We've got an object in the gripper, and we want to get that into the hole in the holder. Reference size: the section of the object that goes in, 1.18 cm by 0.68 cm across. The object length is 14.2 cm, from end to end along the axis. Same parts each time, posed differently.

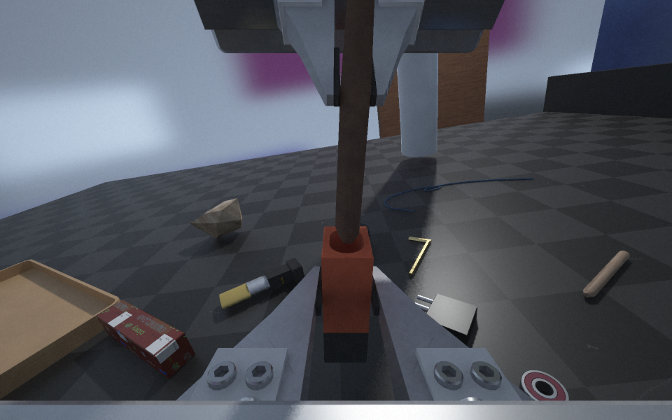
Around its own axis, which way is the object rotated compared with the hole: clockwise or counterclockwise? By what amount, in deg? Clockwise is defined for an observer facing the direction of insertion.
Counterclockwise, 24 deg
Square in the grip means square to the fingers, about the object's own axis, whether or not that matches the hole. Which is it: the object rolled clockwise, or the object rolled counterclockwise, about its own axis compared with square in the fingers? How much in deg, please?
Counterclockwise, 24 deg
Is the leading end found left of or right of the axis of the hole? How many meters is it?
0.000 m
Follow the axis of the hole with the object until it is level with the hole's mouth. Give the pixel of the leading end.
[346, 241]

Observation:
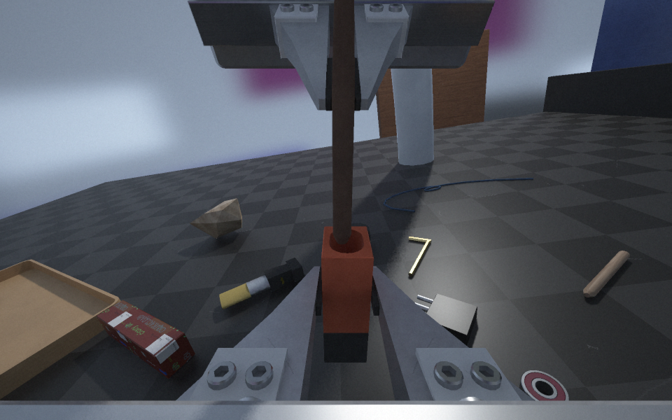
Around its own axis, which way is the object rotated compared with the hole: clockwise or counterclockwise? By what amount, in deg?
0 deg
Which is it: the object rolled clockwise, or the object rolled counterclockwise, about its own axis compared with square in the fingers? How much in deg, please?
0 deg
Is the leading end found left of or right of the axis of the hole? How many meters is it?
Left, 0.002 m
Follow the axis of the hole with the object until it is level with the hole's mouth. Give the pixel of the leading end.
[341, 240]

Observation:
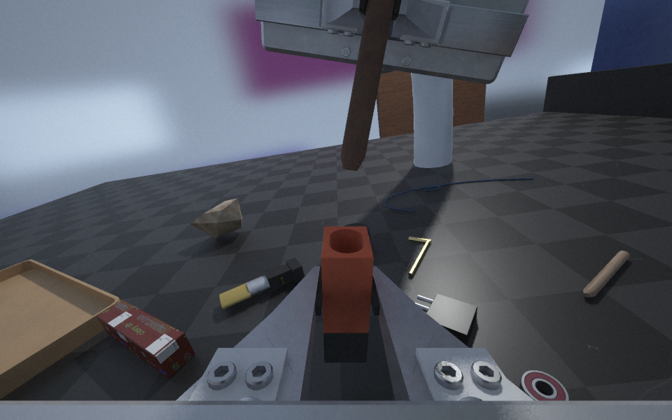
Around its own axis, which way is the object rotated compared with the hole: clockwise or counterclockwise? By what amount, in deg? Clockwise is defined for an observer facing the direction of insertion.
Counterclockwise, 7 deg
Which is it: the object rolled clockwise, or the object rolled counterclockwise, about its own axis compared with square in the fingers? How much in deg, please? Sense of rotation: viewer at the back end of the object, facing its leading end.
Counterclockwise, 13 deg
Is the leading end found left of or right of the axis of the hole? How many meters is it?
Right, 0.001 m
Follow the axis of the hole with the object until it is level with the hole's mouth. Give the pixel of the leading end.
[348, 249]

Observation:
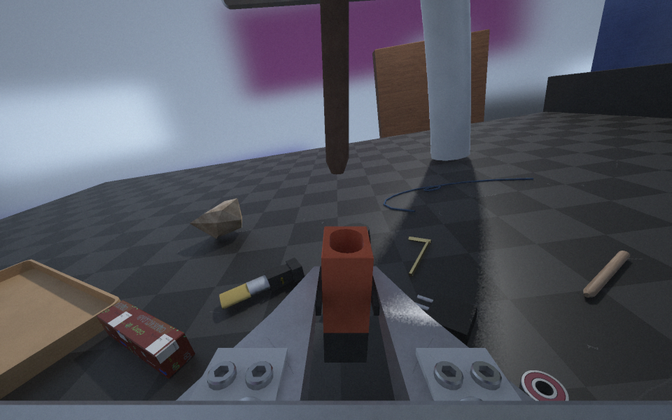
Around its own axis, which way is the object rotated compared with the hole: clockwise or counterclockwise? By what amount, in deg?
Clockwise, 7 deg
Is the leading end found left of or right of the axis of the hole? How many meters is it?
Left, 0.003 m
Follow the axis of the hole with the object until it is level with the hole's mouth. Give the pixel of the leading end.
[337, 245]
